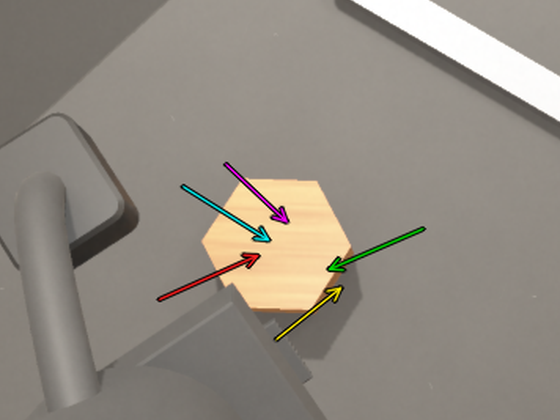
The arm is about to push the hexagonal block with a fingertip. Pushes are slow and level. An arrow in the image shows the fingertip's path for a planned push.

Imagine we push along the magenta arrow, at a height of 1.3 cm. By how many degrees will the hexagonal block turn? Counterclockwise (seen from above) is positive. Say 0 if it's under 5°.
-22
